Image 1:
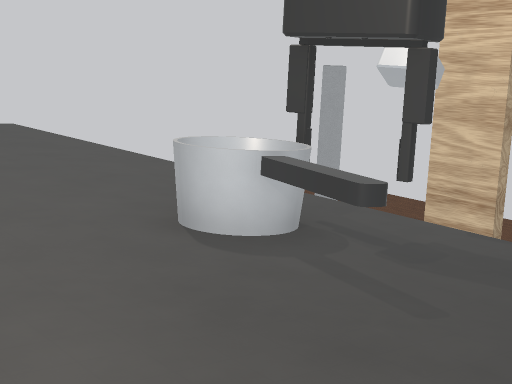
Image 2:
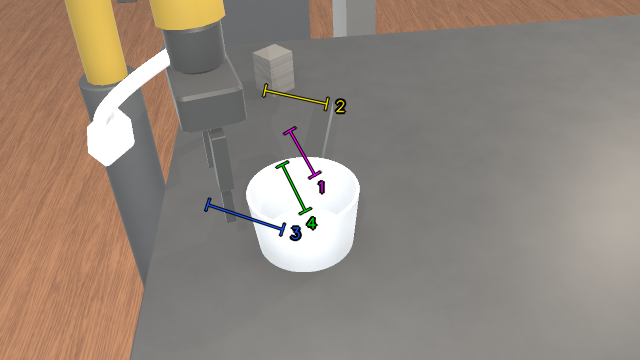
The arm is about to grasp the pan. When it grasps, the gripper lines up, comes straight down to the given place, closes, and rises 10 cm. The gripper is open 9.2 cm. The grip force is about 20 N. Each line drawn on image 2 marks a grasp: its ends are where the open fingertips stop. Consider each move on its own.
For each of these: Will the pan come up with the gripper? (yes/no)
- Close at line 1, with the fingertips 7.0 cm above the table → no
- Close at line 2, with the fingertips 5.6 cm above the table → no
